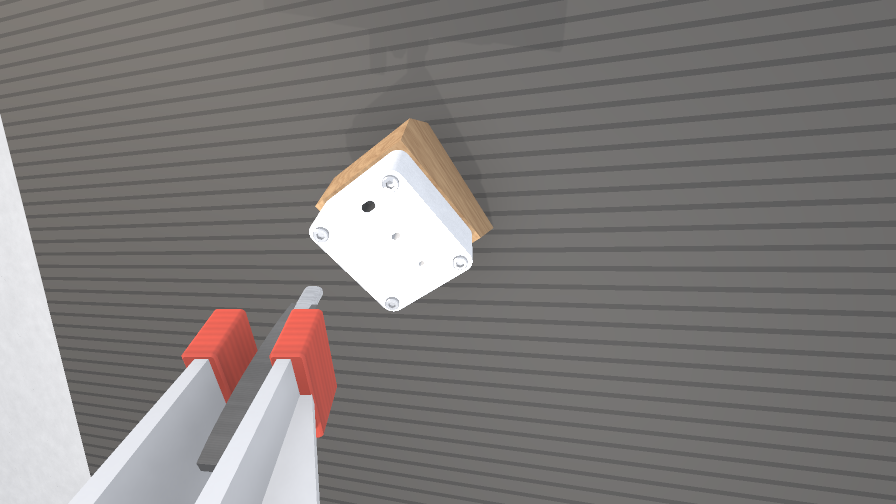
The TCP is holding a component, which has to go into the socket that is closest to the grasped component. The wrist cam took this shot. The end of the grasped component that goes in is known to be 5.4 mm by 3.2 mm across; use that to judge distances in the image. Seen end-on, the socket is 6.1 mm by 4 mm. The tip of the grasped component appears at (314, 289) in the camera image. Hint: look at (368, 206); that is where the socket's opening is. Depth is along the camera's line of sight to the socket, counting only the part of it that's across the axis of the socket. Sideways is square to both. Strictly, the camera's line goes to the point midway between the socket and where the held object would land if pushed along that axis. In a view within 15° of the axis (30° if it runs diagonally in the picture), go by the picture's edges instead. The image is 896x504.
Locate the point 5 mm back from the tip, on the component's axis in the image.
(308, 301)

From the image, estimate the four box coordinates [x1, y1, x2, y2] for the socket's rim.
[361, 200, 375, 212]

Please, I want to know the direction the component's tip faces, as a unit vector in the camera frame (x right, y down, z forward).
[0.09, -0.56, 0.82]

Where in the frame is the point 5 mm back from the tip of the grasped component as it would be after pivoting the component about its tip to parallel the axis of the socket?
(309, 300)

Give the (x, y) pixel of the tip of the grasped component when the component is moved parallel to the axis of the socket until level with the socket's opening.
(360, 197)

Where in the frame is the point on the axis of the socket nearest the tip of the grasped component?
(327, 301)

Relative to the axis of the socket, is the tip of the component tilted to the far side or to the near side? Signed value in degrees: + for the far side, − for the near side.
-3

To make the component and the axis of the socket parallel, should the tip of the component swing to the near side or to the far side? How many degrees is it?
3 degrees to the far side

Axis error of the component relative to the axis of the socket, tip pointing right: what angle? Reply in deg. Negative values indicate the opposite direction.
2

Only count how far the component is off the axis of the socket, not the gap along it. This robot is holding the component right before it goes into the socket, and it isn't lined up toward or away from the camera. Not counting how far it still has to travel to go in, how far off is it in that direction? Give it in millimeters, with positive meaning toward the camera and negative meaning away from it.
+2.2 mm

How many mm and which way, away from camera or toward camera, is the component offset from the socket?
2.2 mm toward the camera.

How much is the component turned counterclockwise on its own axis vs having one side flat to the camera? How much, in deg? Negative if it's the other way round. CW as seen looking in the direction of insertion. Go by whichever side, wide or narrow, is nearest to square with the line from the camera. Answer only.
31

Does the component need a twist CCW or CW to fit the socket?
It needs a 37° twist CCW.
